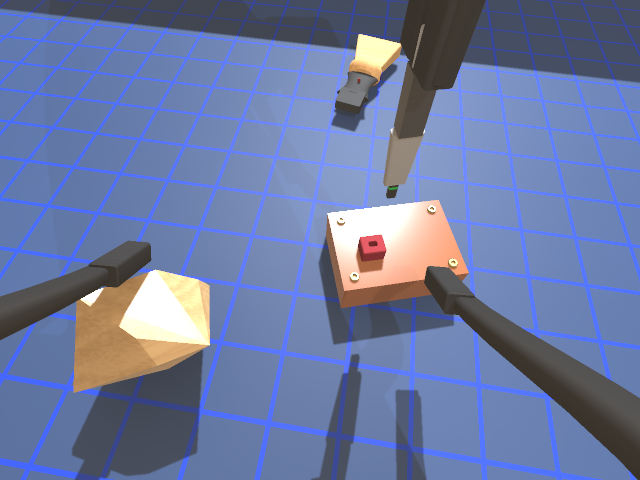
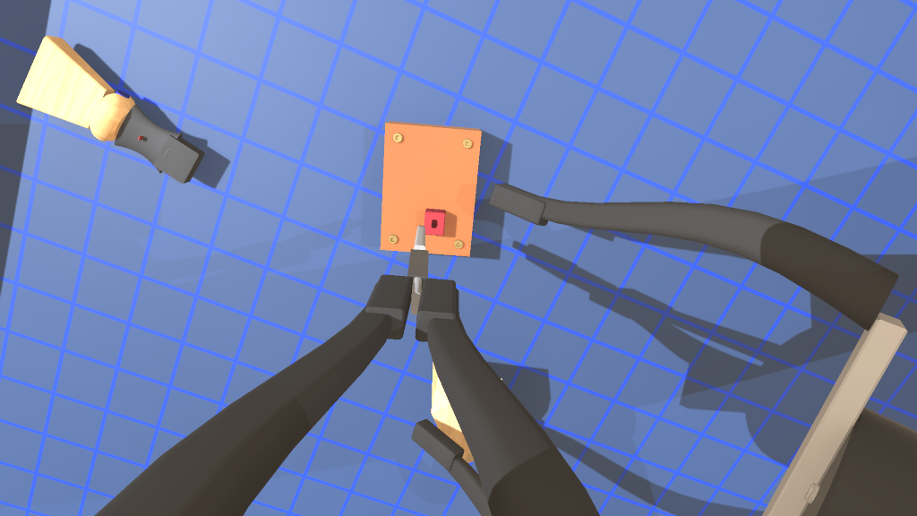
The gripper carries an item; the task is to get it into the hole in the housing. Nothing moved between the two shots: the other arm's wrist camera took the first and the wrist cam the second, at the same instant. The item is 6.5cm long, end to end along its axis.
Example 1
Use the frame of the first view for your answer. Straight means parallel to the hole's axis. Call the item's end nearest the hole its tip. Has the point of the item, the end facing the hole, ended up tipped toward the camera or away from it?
Away from it
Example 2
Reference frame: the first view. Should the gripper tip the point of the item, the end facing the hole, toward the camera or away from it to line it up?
Toward the camera
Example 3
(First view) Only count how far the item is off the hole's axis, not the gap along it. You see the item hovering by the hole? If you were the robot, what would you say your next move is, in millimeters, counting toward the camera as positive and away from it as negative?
+5.6 mm
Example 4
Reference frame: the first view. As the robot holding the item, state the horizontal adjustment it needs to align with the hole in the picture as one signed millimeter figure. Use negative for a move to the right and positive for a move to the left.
+1.4 mm
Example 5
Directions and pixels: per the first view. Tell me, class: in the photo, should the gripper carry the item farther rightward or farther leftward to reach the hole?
It should carry it farther leftward.
